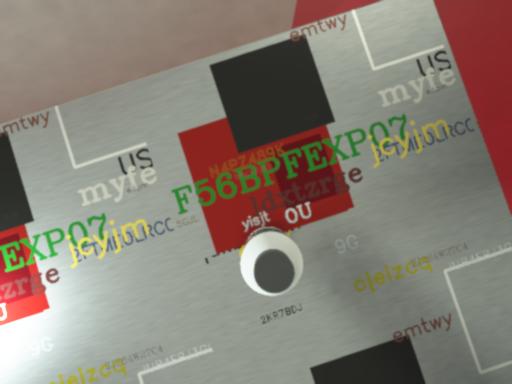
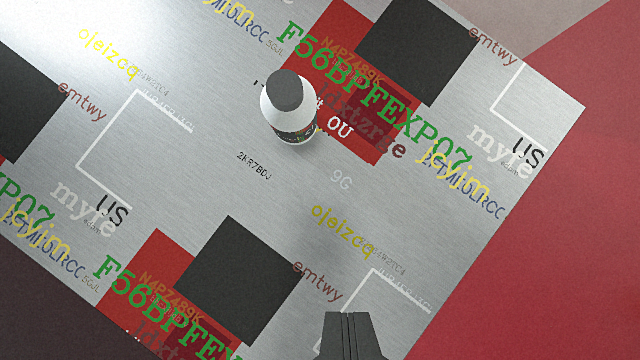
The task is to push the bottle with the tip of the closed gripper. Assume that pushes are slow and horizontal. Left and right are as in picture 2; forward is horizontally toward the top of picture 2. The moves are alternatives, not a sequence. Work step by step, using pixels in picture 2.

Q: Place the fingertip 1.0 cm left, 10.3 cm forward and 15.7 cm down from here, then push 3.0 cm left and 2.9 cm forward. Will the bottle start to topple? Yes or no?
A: Center of mass: [291, 111]
Path: [317, 123] to [280, 87]
The push is 11.6 cm up, and the edge of the base is 2.4 cm past the center of mass.
Tipping takes table friction over about 0.2, and most tables have more.
Answer: Yes

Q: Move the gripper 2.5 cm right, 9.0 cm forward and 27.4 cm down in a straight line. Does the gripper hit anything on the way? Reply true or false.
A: Path of the gripper's tip: [345, 331] to [348, 157]
Height above the table: 27.3 cm to -0.1 cm
After 28.5 cm, a finger hits the table at [354, 165].
Answer: true

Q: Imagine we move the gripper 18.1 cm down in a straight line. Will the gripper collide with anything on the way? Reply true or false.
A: Path of the gripper's tip: [345, 331] to [328, 250]
Height above the table: 27.3 cm to 9.2 cm
Nothing is in the way.
Answer: false

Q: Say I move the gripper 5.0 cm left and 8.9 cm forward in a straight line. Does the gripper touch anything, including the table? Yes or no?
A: Path of the gripper's tip: [345, 331] to [202, 70]
Height above the table: 27.3 cm to 27.3 cm
Nothing is in the way.
Answer: No

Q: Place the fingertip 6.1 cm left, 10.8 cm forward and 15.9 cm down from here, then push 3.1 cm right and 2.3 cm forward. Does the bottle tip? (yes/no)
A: Center of mass: [291, 111]
Path: [253, 117] to [292, 89]
The push is 11.4 cm up, and the edge of the base is 2.4 cm past the center of mass.
Tipping takes table friction over about 0.2, and most tables have more.
Answer: yes
